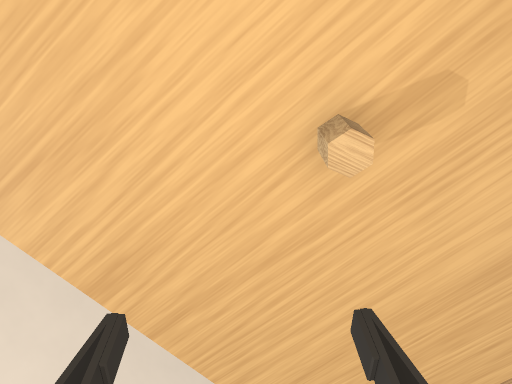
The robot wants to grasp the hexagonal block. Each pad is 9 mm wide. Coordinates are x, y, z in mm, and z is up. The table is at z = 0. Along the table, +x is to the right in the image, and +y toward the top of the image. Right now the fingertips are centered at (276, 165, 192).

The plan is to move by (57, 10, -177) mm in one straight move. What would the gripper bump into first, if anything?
The hexagonal block

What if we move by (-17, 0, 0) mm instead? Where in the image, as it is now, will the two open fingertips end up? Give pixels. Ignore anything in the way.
(73, 326) and (299, 321)

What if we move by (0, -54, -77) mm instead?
(180, 290) and (303, 287)

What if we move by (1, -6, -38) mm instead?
(159, 264) and (328, 261)

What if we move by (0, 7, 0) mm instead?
(124, 308) and (354, 303)

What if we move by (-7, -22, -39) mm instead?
(144, 293) and (306, 290)

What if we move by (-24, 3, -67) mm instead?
(113, 211) and (263, 210)
